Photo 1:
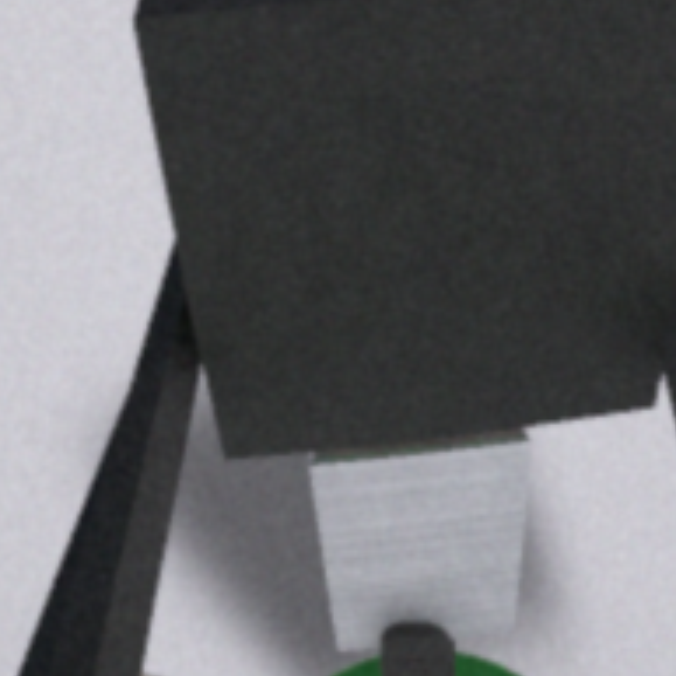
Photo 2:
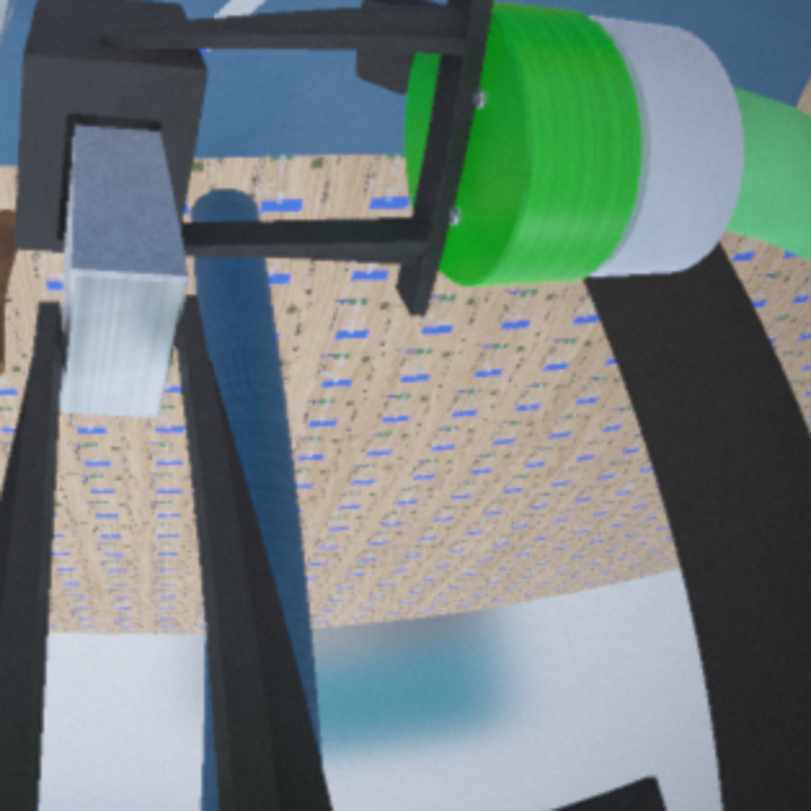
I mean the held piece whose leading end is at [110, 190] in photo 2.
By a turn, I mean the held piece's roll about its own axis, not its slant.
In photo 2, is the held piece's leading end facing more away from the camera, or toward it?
Away
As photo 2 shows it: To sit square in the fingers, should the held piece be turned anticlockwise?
Yes
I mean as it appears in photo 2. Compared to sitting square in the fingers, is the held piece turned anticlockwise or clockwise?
Clockwise
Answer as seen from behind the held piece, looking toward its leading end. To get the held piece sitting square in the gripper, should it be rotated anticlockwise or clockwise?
Anticlockwise
